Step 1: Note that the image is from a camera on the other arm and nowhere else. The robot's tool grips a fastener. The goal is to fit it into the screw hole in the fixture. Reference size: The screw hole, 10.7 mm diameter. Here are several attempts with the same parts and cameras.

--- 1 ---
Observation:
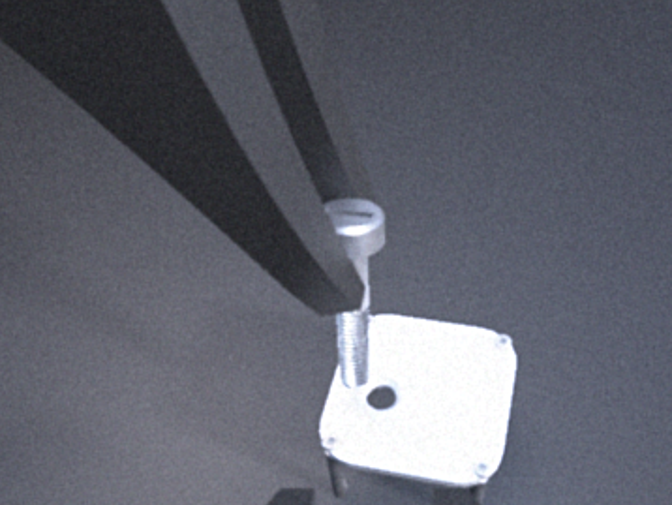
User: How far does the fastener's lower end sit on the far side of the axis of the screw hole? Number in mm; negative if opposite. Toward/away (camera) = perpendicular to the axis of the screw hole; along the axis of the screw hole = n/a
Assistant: 1.5

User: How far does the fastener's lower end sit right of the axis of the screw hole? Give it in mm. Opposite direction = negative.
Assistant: -8.2

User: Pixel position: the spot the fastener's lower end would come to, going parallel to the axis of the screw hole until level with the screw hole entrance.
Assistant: (356, 392)

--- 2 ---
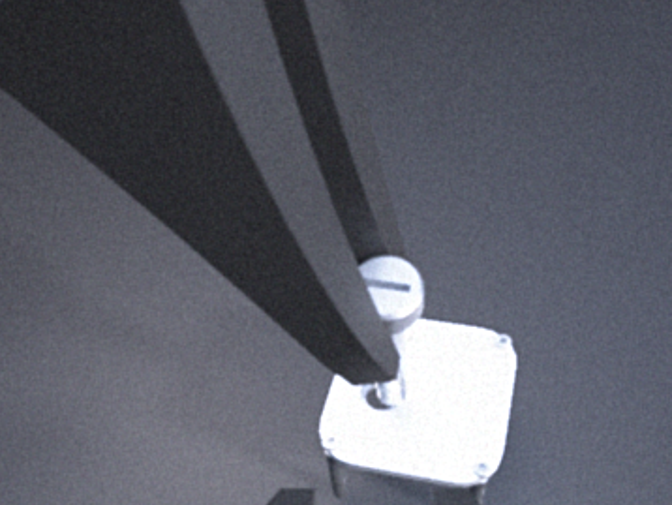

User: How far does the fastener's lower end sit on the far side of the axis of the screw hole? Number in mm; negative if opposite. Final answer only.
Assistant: -2.2

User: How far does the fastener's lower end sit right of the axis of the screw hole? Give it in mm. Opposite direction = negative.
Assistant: 3.9

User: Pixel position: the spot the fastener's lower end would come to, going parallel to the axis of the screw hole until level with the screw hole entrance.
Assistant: (392, 398)

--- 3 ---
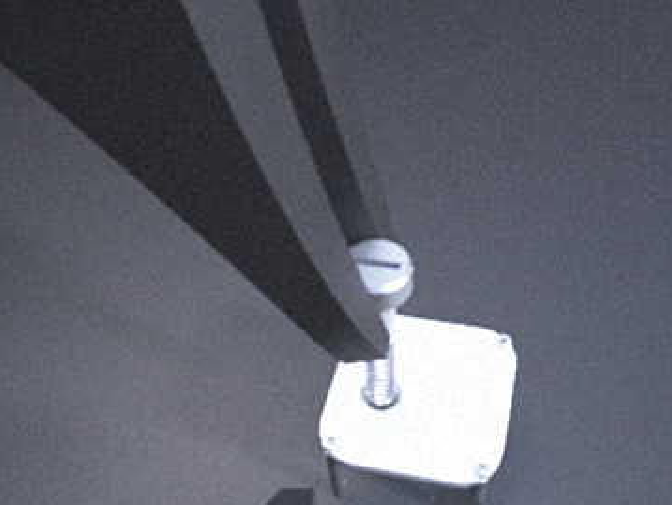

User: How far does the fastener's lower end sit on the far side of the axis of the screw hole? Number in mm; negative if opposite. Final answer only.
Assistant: 0.0

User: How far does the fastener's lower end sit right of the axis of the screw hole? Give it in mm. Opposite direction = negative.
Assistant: 0.0

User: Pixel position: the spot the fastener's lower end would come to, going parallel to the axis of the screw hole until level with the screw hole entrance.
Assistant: (380, 393)

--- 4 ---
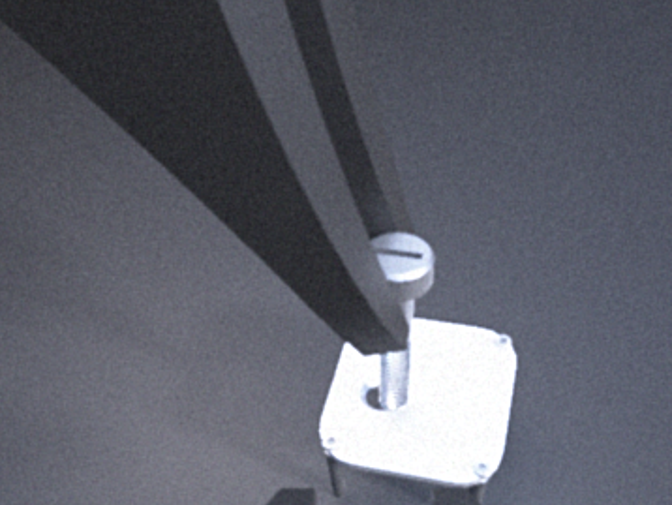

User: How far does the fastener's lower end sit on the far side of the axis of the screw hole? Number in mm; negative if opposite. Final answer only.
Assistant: -4.5

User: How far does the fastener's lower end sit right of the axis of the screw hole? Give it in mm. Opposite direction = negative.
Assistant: 4.3

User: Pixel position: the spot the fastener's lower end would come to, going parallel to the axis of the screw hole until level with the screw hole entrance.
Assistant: (394, 404)

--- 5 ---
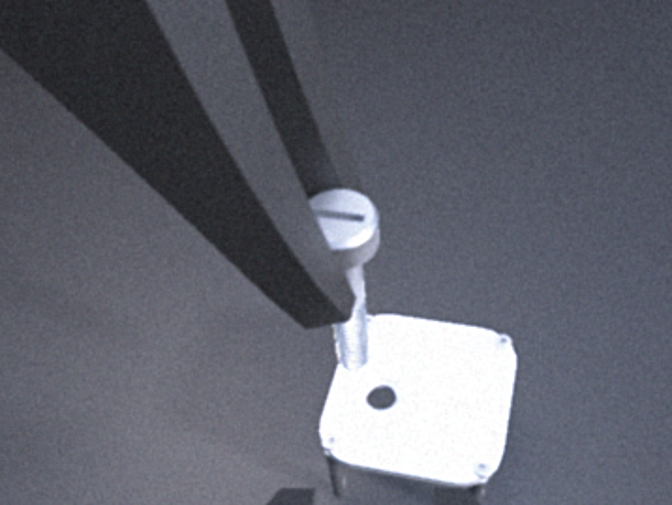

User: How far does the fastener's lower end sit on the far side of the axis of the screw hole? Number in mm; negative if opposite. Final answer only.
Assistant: 1.4

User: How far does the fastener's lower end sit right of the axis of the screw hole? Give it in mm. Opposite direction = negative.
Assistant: -7.8

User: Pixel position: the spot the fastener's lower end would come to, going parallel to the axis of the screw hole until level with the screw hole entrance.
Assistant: (357, 392)

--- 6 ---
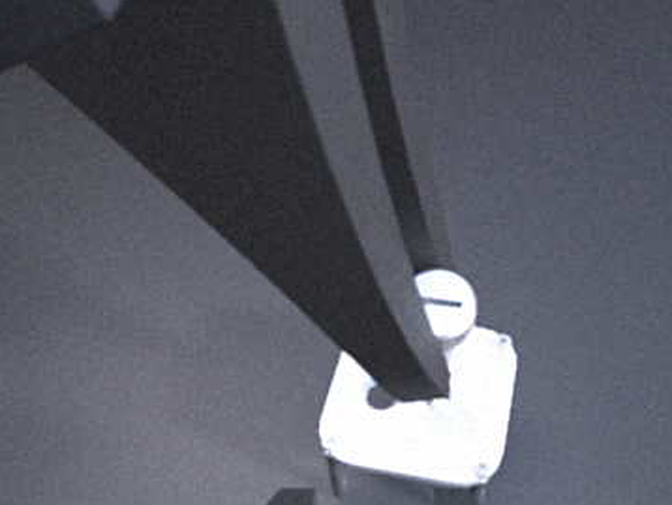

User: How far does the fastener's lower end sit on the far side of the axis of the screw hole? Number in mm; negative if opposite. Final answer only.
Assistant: -4.1

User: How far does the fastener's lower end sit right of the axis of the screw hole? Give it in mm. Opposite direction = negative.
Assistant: 18.5

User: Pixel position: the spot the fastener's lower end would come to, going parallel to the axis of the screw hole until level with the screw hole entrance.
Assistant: (436, 405)

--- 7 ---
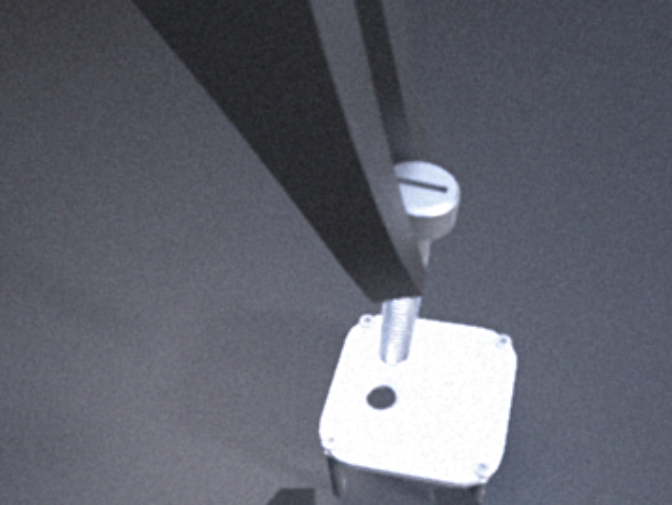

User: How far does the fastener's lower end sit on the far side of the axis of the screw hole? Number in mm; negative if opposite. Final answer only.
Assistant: -2.9

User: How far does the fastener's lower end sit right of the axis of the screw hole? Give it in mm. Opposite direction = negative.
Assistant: 4.3

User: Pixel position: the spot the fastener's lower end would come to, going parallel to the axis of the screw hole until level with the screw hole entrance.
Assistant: (393, 400)

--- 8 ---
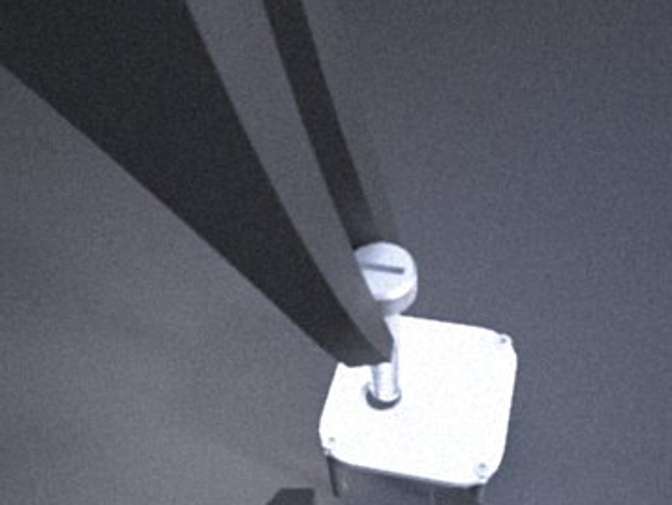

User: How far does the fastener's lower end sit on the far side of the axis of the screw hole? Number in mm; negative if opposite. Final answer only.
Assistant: 1.6

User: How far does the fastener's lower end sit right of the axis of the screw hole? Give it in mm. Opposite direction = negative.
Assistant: 1.7

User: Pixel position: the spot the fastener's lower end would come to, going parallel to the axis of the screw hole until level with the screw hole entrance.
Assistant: (385, 390)
